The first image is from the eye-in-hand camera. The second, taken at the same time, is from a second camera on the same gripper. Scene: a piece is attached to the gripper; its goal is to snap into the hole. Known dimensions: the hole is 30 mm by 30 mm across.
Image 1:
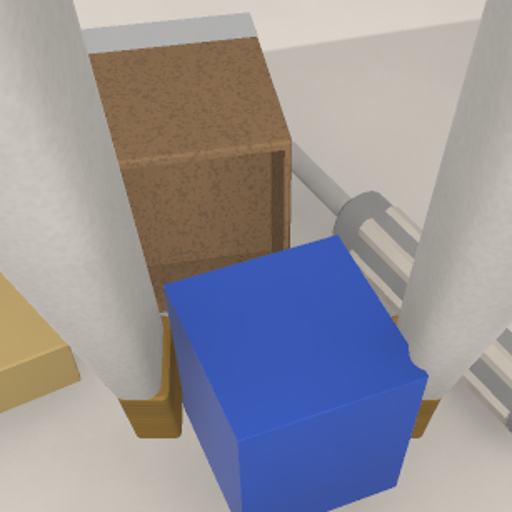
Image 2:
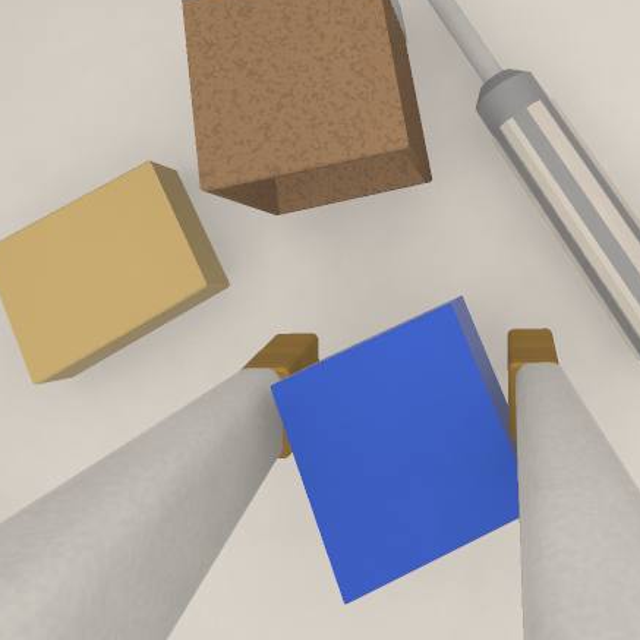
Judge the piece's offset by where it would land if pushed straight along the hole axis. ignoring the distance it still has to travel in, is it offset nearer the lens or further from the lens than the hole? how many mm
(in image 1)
nearer the lens, 2.1 mm

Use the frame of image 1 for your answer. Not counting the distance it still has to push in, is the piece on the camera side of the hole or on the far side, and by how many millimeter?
On the camera side, 2.1 mm.

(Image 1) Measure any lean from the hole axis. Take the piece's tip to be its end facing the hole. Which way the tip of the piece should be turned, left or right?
It should be turned to the right.

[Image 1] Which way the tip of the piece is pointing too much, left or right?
It points too much to the left.

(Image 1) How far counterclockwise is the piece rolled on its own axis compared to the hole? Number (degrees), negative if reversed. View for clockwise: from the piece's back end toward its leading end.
0

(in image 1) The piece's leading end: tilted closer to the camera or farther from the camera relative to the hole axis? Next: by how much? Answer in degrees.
closer, 4°
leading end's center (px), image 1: [253, 327]
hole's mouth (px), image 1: [205, 238]
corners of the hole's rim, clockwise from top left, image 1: [107, 171], [284, 150], [283, 291], [138, 312]
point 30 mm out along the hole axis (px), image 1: [231, 357]
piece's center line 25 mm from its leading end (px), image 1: [315, 442]
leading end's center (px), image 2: [379, 334]
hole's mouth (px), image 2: [333, 186]
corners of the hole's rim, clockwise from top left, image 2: [213, 191], [402, 150], [425, 182], [279, 214]
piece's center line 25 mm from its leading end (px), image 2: [438, 485]
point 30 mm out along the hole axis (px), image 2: [359, 358]
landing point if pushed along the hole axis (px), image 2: [354, 178]
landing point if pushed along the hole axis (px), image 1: [227, 222]

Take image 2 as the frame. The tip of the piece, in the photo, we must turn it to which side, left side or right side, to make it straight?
right

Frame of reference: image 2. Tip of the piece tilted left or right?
Left
